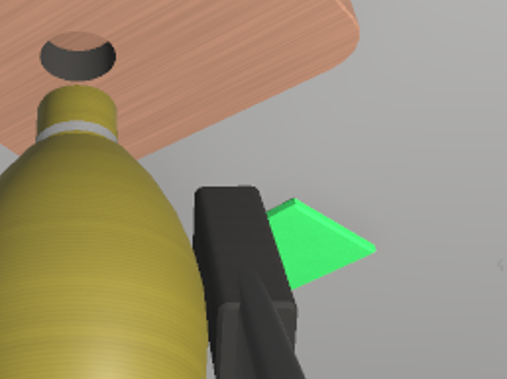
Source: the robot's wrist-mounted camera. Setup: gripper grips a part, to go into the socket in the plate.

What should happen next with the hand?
It's lined up and straight, so push it straight in.

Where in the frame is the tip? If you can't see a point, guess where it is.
(77, 108)

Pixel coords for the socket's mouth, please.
(77, 57)

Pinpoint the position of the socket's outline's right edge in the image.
(116, 57)

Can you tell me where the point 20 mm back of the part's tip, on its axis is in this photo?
(75, 225)

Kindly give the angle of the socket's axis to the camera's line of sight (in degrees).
50

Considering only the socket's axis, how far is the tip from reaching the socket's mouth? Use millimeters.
10.6 mm

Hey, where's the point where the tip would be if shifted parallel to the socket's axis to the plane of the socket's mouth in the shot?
(77, 57)

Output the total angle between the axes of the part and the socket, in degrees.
0
